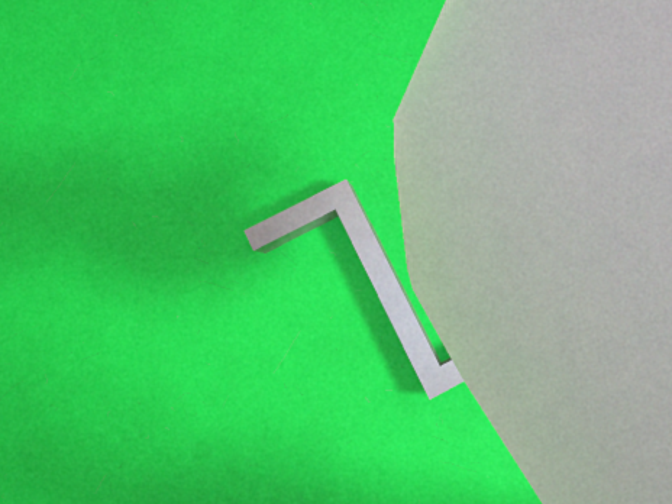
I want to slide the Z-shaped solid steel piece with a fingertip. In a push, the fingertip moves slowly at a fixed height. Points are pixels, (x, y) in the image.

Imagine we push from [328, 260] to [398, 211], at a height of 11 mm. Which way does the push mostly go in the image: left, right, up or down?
right

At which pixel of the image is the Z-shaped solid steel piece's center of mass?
[388, 286]

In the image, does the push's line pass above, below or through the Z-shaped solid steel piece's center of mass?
Above it

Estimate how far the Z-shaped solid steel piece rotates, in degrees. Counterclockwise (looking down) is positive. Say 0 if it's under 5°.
-23
